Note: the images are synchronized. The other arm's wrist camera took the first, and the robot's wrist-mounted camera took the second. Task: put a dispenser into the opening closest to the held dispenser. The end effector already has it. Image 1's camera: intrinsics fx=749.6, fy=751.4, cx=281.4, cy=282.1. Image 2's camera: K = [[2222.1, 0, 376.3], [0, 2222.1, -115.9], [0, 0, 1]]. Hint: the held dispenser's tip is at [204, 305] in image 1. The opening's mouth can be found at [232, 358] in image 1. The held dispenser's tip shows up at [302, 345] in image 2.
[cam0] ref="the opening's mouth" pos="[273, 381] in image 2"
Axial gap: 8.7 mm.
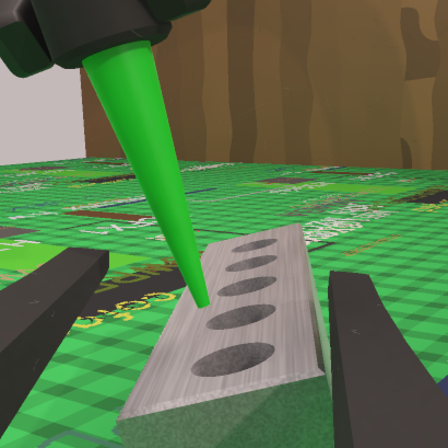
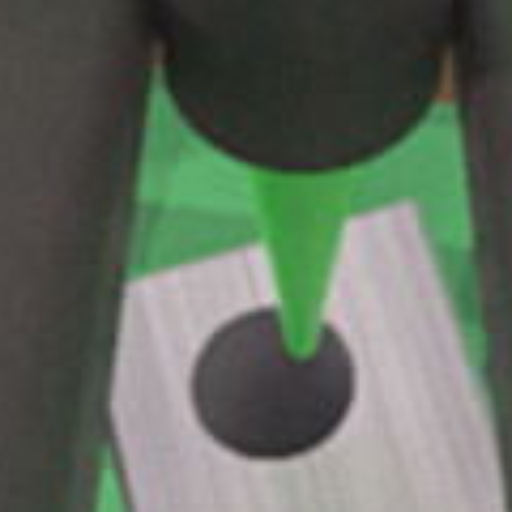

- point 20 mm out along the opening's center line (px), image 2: [250, 262]
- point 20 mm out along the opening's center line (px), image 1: [199, 233]
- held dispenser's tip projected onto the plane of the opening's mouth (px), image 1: [218, 358]

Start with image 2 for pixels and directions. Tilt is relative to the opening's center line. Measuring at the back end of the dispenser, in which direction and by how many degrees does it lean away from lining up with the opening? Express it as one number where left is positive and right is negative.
-4°
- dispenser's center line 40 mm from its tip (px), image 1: [113, 45]
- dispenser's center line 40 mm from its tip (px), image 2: [303, 52]
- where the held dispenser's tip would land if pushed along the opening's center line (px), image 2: [310, 394]
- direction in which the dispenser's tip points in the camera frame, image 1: [0.30, 0.93, 0.21]
